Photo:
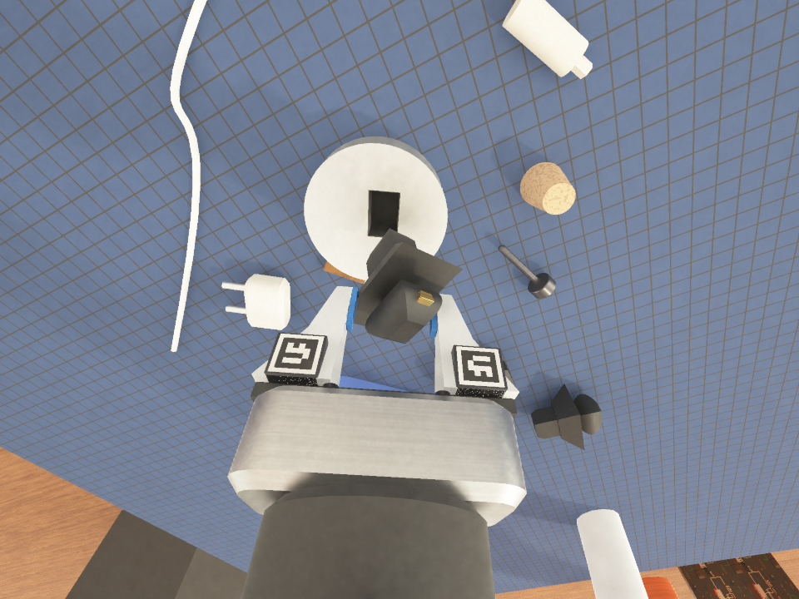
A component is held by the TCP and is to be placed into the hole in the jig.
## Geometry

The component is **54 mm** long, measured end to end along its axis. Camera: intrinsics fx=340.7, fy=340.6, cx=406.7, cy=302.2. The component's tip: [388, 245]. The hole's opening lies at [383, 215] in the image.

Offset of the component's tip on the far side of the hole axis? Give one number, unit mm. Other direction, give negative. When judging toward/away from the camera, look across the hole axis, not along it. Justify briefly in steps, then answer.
Tip at [388, 245], hole at [383, 215]
Gap along the axis ≈ 19.7 mm
Pushed straight in, it lands at [390, 230]
Its miss has a component of 13.9 px to the far side
Scale that way ≈ 1.74 px/mm
Offset = 13.9 / 1.74 = 8.0 mm
Final answer: +8.0

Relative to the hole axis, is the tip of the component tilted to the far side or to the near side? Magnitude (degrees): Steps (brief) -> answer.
Tip at [388, 245]
50 mm back along its center line: [405, 323]
If it were straight, that would be at [383, 300]
The difference has a component of 23.8 px to the far side
At about 2.01 px/mm, that's 23.8 / 2.01 = 11.8 mm
Its back end leans asin(11.8 / 50) = 14° that way, so its tip points to the near side
Final answer: Near side, 14°

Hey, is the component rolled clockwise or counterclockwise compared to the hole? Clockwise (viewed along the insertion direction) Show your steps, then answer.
Across its tip, its midline runs from [379, 241] to [397, 249]
Matched to the hole, that would run from [377, 245] to [399, 245]
So it's rolled about 29° clockwise
Final answer: Clockwise

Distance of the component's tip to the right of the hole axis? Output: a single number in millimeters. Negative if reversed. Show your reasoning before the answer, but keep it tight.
Tip at [388, 245], hole at [383, 215]
Gap along the axis ≈ 19.7 mm
Pushed straight in, it lands at [390, 230]
Its miss has a component of 8.4 px right
Scale that way ≈ 1.83 px/mm
Offset = 8.4 / 1.83 = 4.6 mm
Final answer: +4.6

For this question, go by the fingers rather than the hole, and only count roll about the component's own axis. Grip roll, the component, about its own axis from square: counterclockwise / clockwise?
Clockwise
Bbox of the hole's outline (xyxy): [368, 190, 399, 237]
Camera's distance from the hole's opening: 19.1 cm
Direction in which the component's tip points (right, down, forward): [-0.17, -0.76, 0.63]
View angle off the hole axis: 20°
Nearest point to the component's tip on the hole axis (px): [381, 229]
